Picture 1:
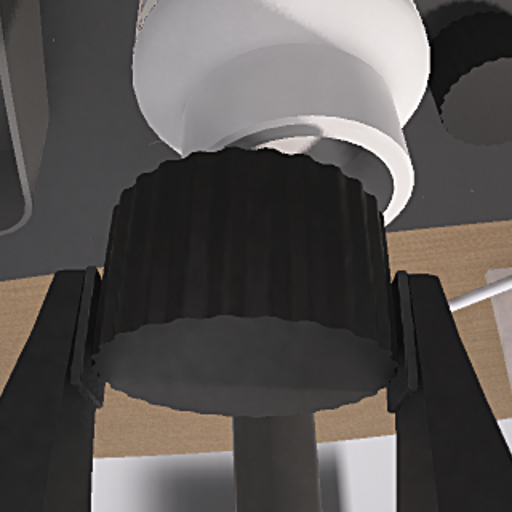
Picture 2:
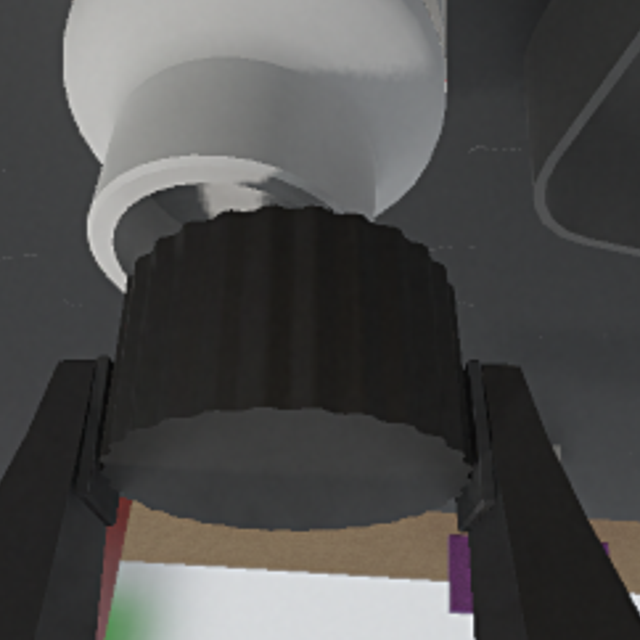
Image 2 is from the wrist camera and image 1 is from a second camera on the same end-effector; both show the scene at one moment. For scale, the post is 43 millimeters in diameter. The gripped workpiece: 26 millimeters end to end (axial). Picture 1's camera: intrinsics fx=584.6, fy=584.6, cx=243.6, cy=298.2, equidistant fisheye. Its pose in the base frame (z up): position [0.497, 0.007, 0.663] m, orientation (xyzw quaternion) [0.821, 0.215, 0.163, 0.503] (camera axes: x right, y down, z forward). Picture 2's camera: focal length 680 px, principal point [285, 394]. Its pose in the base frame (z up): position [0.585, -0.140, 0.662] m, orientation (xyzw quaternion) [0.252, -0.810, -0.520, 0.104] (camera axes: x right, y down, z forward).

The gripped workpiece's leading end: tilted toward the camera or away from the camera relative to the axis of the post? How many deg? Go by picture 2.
0.5° away
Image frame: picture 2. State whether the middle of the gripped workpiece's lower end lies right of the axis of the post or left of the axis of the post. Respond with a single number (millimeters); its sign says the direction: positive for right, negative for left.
9.8
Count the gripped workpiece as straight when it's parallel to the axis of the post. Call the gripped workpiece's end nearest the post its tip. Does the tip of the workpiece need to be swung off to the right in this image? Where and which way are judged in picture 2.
Yes.
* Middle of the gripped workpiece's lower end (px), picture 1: [247, 236]
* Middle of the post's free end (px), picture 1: [299, 200]
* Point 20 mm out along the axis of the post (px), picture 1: [310, 298]
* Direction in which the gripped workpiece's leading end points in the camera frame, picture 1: [0.02, -0.90, 0.44]
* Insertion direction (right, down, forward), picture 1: [-0.05, -0.90, 0.44]
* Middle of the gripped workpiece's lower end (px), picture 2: [289, 315]
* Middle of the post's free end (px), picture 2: [229, 266]
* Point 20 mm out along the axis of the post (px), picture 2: [211, 383]
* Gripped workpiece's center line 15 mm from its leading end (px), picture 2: [287, 407]
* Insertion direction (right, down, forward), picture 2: [0.09, -0.89, 0.44]
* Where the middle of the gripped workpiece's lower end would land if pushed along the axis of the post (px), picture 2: [294, 273]
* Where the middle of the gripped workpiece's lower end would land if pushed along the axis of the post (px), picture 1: [245, 201]
